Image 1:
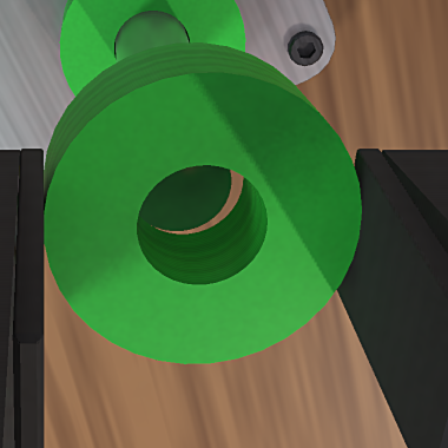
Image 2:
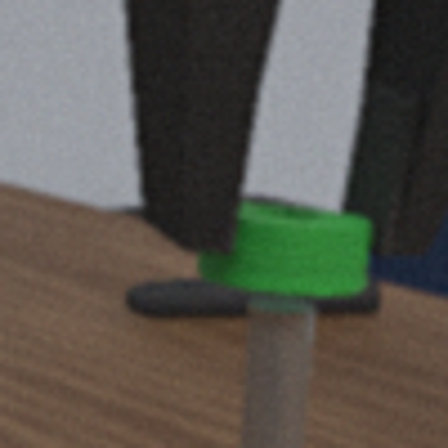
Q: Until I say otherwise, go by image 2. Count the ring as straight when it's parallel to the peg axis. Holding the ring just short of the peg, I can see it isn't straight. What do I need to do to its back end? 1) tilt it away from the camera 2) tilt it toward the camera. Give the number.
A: 2
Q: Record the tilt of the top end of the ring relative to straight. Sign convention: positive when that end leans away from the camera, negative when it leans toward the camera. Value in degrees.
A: 3°
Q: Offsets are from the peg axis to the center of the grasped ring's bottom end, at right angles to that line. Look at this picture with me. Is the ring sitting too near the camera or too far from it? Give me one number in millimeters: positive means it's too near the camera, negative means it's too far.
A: -2 mm
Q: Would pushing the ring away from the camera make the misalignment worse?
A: Yes
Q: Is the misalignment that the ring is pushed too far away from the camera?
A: Yes
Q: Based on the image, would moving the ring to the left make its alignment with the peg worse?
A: Yes
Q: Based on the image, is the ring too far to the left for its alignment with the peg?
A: Yes
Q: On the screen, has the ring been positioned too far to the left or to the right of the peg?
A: It has been positioned too far to the left.
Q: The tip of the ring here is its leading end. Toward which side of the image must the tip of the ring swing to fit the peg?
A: Right
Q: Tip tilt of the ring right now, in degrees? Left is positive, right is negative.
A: +2°
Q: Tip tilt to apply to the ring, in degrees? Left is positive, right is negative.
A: -2°
